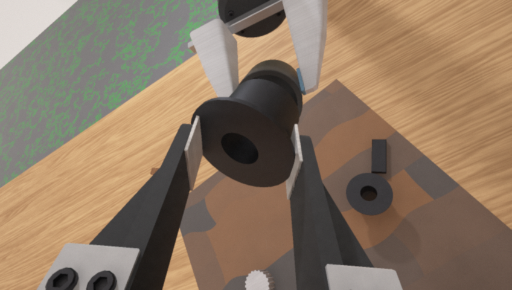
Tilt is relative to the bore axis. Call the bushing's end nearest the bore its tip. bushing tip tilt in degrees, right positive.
10
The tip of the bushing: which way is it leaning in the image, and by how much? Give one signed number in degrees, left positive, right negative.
-10°
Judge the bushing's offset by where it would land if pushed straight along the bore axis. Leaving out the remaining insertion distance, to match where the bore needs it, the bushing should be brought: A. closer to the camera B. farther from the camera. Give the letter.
B
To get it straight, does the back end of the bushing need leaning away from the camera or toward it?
Toward the camera
